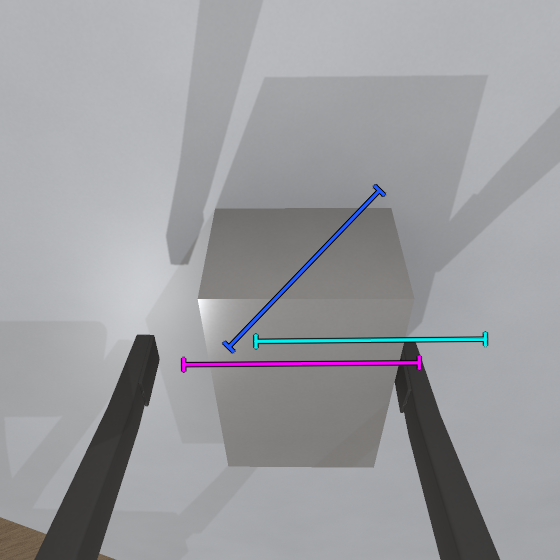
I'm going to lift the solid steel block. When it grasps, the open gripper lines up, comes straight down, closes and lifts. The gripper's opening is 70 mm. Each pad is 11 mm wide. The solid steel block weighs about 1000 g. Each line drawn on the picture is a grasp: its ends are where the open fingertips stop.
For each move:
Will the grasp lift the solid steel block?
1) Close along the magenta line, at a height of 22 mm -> Yes.
